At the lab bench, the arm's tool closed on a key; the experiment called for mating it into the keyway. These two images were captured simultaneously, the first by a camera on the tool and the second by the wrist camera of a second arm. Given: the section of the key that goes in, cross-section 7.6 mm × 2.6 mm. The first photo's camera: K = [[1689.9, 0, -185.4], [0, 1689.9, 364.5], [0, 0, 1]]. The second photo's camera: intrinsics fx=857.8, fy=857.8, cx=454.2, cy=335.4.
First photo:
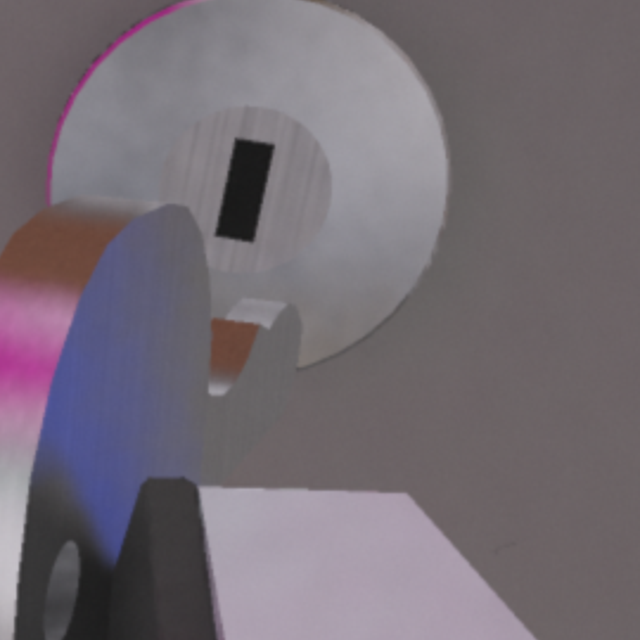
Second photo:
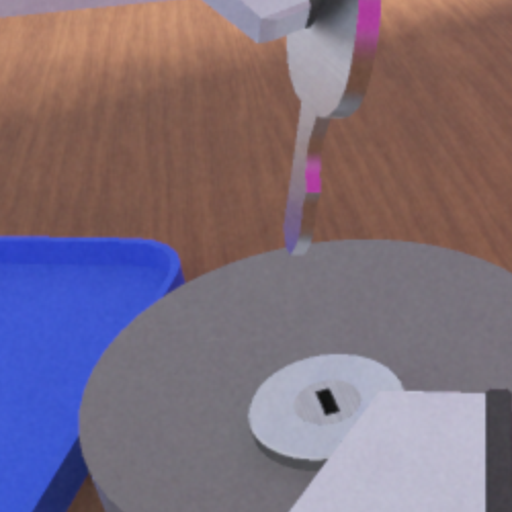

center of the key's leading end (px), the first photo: [279, 340]
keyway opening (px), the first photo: [244, 190]
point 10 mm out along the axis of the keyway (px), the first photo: [252, 212]
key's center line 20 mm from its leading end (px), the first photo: [200, 413]
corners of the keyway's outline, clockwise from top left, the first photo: [235, 137], [275, 144], [253, 243], [214, 236]
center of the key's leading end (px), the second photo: [295, 251]
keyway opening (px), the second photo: [327, 401]
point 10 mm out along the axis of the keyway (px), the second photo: [321, 363]
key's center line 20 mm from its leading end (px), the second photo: [311, 147]
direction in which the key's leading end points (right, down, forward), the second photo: [-0.23, 0.84, 0.50]
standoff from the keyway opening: 33.4 mm
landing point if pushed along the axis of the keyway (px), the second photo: [318, 392]
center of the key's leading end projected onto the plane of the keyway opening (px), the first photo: [247, 237]
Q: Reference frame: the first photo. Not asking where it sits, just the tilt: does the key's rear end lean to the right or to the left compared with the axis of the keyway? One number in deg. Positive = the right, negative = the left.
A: -16
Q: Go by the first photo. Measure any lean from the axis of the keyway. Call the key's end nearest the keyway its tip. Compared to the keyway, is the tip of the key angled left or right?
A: Right.
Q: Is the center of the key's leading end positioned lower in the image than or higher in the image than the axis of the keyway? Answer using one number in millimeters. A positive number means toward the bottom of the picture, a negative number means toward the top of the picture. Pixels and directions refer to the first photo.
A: 3.8
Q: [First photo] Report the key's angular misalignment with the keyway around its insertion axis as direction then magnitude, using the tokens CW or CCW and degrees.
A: CCW 6
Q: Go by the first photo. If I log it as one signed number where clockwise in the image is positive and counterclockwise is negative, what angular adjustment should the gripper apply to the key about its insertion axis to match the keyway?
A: 6°
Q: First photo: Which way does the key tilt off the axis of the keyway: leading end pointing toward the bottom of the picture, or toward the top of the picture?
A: down
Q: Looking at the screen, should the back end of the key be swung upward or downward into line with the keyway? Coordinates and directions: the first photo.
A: downward
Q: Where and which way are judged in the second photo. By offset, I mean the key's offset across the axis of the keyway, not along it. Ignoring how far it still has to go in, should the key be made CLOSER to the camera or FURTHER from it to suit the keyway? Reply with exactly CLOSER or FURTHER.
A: CLOSER
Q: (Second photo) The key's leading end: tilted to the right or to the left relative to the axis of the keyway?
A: left
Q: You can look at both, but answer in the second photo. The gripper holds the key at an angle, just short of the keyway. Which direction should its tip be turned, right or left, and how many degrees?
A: Right, 16 degrees
